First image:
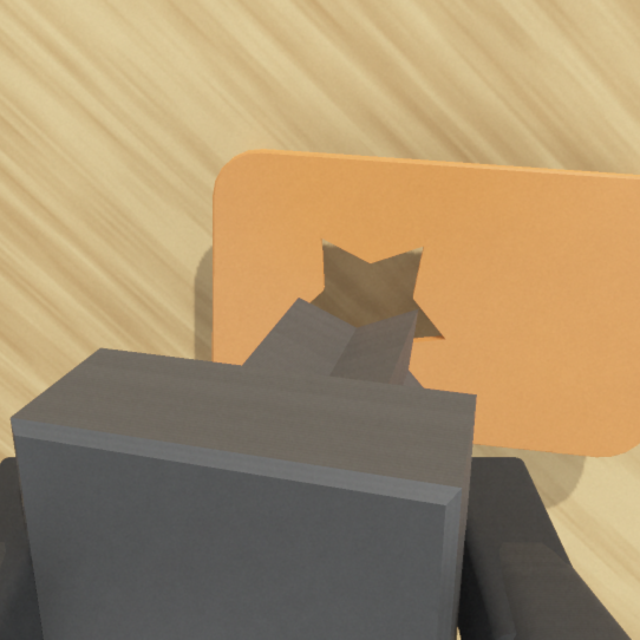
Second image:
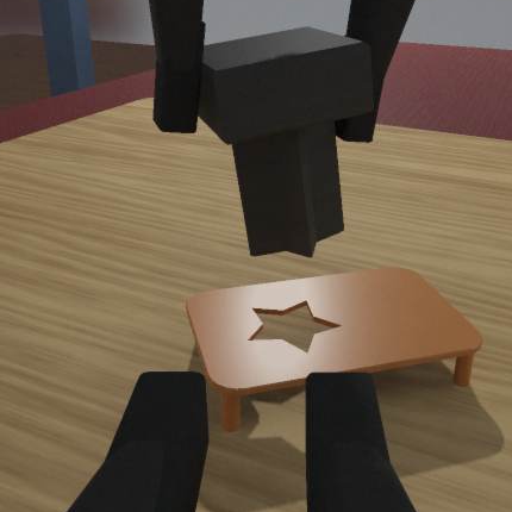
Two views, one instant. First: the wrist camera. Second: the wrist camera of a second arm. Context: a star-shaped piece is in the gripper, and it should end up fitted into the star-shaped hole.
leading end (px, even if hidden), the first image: [356, 376]
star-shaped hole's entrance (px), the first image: [366, 307]
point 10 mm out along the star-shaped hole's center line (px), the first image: [363, 329]
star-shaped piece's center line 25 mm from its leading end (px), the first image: [312, 465]
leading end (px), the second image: [293, 239]
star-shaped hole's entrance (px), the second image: [291, 324]
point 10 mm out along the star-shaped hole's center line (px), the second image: [291, 295]
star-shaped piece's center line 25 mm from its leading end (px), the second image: [282, 157]
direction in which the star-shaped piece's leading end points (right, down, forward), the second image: [0.12, 0.89, 0.44]
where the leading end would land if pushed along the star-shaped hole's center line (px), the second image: [290, 323]
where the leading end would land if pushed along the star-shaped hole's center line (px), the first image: [367, 306]

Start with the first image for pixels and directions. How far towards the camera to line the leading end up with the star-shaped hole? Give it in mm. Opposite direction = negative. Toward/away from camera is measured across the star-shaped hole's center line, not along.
-0.3

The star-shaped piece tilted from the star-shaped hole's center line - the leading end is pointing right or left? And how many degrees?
8 degrees right

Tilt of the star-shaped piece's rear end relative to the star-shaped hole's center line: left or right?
left

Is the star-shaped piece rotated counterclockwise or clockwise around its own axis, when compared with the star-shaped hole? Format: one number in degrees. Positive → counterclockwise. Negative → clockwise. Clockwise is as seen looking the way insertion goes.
3

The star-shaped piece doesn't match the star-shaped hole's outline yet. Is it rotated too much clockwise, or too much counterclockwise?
It's rotated too much counterclockwise.
